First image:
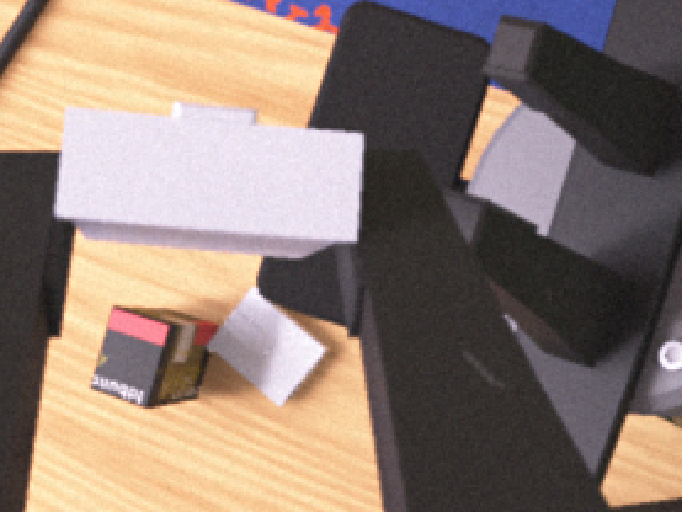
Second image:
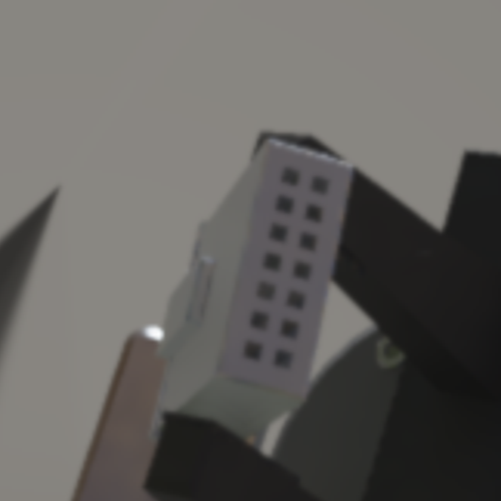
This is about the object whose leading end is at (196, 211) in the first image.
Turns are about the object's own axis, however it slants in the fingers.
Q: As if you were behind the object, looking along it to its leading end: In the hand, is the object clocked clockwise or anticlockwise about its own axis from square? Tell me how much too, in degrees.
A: clockwise, 4.8°
